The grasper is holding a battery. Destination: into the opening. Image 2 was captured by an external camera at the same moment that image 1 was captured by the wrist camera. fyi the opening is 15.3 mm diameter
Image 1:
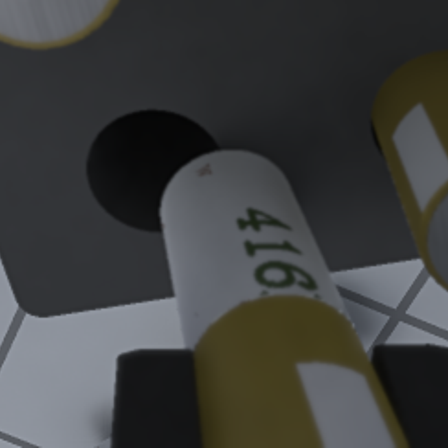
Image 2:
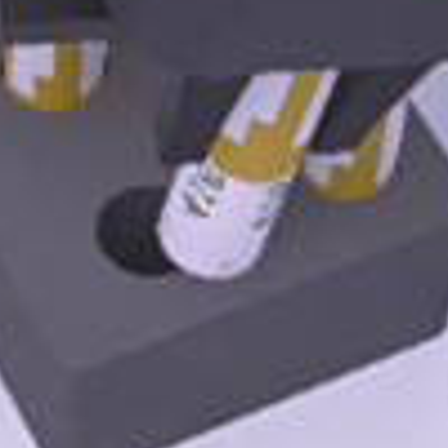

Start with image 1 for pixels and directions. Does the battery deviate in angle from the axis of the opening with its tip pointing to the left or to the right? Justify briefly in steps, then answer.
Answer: Tip at (226, 206)
20 mm back along its center line: (267, 337)
If it were straight, that would be at (227, 335)
The difference has a component of 40.2 px to the right
At about 11.75 px/mm, that's 40.2 / 11.75 = 3.4 mm
Its back end leans asin(3.4 / 20) = 10° that way, so its tip points to the left
=> left
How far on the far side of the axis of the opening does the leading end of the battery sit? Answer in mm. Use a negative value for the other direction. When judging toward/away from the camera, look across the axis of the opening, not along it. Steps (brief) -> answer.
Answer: Image 1: tip at (226, 206), opening at (155, 172)
Image 2: tip at (209, 236), opening at (149, 230)
Let g be the gap along the axis, d the offset away from image 1's camera, and s the offset to the right in image 1
s ≈ 7.8 mm
In image 1 it looks 2.4 mm out along the axis: 0.51 g + 0.85 d - 0.07 s = 2.4
In image 2 it looks -0.1 mm out along the axis: 0.54 g - 0.82 d + 0.2 s = -0.1
Solving: g = 1.1 mm, d = 2.8 mm
=> 2.8
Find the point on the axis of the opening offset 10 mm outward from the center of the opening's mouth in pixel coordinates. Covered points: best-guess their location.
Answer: (148, 225)
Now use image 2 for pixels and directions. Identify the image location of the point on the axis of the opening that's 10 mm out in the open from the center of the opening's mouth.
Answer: (153, 191)
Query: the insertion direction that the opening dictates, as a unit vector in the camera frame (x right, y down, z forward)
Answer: [-0.01, 0.60, 0.80]
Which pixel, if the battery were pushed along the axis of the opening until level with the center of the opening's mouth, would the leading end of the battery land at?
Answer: (208, 240)
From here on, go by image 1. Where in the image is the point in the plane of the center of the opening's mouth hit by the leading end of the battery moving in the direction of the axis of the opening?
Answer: (226, 200)
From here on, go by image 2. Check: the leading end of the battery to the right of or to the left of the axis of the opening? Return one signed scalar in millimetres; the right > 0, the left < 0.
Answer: 8.3
